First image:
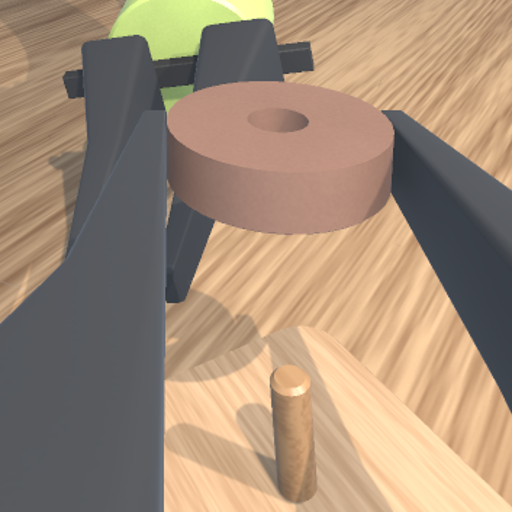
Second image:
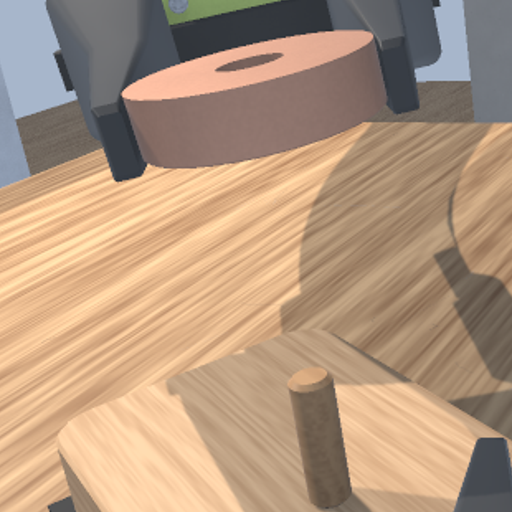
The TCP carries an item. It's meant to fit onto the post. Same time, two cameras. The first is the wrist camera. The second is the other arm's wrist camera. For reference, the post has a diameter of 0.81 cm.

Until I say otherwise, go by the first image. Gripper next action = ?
Swing the item's upper end 5° left, pivoting on its lower end. Move the item 3.2 mm away from the camera. Then push it straight on.
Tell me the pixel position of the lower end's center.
(276, 174)
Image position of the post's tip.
(289, 376)
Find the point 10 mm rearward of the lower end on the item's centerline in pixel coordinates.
(277, 123)
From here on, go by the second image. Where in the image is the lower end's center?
(266, 125)
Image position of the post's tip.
(309, 375)
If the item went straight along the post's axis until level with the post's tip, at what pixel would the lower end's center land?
(309, 367)
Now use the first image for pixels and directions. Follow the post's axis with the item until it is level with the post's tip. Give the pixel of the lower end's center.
(291, 388)
